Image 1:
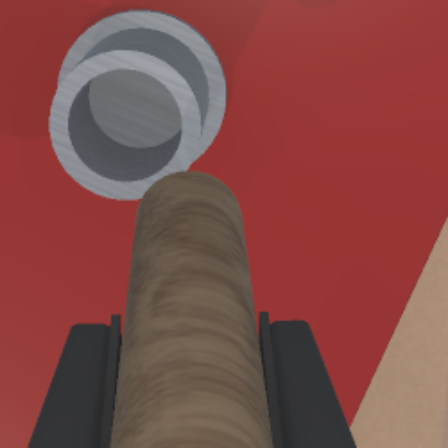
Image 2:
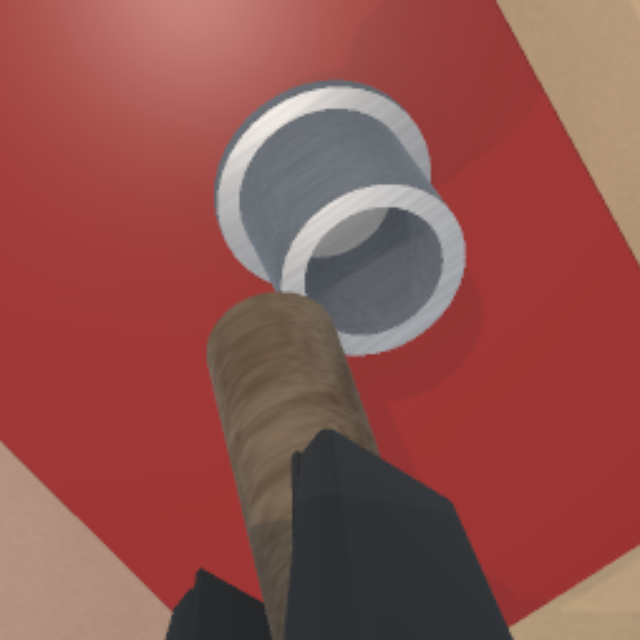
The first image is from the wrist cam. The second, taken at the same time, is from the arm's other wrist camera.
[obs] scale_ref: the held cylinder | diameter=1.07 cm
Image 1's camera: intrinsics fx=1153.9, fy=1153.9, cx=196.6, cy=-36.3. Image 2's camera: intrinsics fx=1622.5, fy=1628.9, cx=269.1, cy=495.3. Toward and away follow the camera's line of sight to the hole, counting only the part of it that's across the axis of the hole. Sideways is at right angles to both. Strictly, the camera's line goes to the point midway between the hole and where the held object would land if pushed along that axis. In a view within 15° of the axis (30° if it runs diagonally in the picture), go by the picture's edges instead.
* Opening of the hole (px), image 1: (124, 125)
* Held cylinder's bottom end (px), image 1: (188, 221)
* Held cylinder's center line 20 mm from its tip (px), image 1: (189, 311)
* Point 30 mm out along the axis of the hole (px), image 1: (77, 214)
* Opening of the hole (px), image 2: (374, 272)
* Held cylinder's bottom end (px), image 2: (272, 348)
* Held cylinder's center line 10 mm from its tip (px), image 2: (294, 423)
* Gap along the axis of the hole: 7.2 mm
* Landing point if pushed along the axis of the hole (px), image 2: (250, 303)
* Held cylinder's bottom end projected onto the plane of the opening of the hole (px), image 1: (193, 200)

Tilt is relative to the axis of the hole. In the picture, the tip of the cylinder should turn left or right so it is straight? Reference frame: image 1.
right

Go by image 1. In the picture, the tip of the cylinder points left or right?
left

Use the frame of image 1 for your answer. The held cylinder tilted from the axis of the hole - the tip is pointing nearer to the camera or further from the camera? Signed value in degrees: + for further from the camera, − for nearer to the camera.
-1

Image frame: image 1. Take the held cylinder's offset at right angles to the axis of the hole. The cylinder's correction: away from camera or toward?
Toward the camera.

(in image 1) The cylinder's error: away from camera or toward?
Away from the camera.
